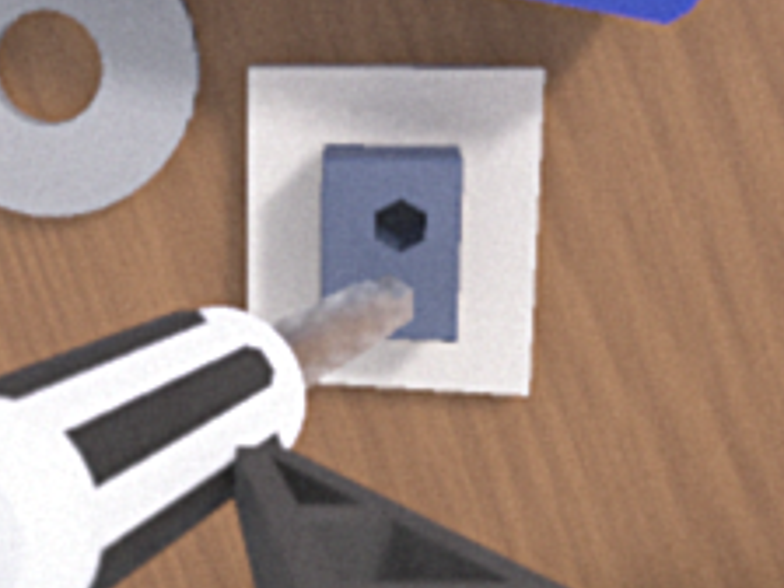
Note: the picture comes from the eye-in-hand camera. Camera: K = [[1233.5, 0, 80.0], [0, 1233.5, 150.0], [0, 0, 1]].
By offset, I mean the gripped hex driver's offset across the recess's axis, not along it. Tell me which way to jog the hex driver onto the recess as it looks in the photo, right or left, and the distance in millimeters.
Right, 2.4 millimeters

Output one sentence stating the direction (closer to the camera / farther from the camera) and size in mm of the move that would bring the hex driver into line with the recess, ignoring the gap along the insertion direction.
Move it 8.8 mm closer to the camera.

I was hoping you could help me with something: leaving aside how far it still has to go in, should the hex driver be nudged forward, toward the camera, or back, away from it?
forward

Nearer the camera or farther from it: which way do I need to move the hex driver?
Nearer the camera.

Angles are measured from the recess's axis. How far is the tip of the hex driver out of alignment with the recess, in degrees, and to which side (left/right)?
16 degrees, right

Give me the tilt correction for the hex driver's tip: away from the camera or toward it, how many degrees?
Toward the camera, 9°

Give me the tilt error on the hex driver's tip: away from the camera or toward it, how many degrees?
Away from the camera, 9°
